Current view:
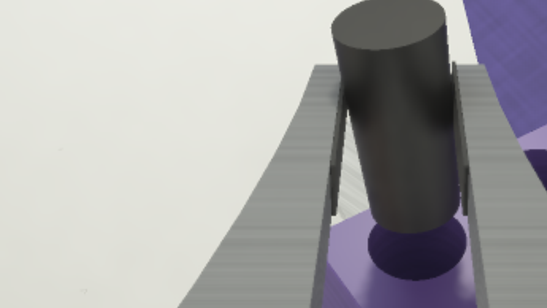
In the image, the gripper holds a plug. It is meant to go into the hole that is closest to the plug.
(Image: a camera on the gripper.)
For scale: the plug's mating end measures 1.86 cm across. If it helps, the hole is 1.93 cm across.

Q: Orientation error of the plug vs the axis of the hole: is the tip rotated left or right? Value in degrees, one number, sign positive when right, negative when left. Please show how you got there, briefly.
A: Tip at [415, 203]
30 mm back along its center line: [395, 68]
If it were straight, that would be at [405, 80]
The difference has a component of 10.0 px left
At about 5.79 px/mm, that's 10.0 / 5.79 = 1.7 mm
Its rear end leans asin(1.7 / 30) = 3° that way, so its tip points right
=> 3
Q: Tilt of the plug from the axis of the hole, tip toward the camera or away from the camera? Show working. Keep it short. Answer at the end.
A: If it were straight, the plug would be seen about 44° from end-on
It's seen about 52° from end-on
Its rear end leans 52 - 44 = 8° away from the camera, so its tip points toward the camera
=> toward
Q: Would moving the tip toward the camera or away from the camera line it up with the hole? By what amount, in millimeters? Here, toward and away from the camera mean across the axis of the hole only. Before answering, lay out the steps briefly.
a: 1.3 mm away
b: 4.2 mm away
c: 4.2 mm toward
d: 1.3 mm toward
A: Tip at [415, 203], hole at [417, 241]
Gap along the axis ≈ 9.0 mm
Pushed straight in, it lands at [417, 236]
Its miss has a component of 5.0 px away from the camera
Scale that way ≈ 3.86 px/mm
Offset = 5.0 / 3.86 = 1.3 mm
=> d
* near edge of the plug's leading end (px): [417, 232]
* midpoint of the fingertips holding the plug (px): [399, 82]
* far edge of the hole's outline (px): [414, 205]
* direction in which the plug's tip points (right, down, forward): [0.13, 0.86, 0.50]
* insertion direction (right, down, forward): [0.06, 0.79, 0.61]
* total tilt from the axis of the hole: 8°
